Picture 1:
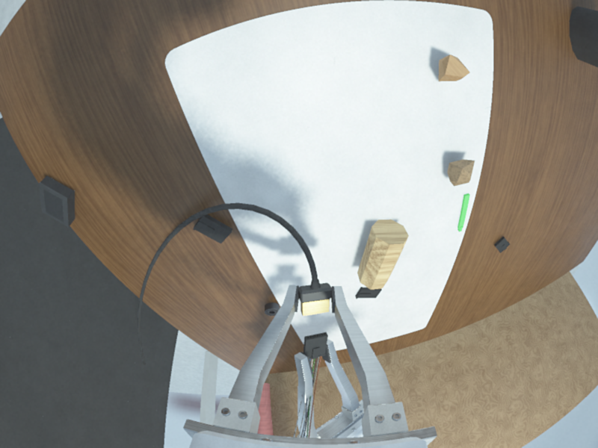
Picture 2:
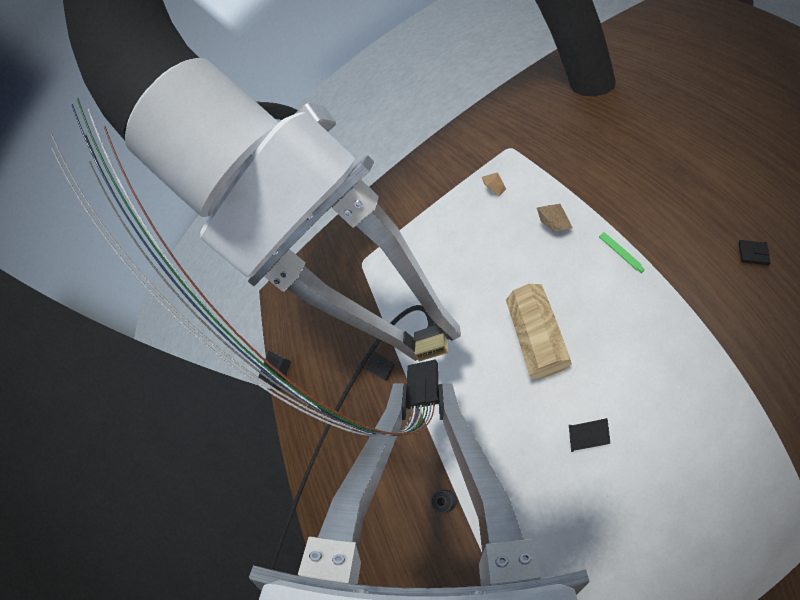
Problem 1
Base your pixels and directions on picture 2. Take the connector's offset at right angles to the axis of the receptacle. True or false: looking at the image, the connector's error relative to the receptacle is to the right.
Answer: False
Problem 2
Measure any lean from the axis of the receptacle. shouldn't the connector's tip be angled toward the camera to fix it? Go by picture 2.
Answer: no
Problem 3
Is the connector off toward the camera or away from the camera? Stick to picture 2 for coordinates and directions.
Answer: toward the camera
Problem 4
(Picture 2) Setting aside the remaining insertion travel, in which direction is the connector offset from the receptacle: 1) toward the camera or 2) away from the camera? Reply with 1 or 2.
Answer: 1
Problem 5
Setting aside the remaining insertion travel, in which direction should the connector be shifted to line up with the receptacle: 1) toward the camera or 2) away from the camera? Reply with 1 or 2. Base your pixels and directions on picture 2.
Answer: 2
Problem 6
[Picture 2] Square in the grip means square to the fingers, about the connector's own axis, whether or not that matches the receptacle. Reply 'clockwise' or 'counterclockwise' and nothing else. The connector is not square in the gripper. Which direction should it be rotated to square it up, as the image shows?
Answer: clockwise
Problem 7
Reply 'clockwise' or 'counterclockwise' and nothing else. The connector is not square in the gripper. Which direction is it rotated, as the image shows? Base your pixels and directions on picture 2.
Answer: counterclockwise
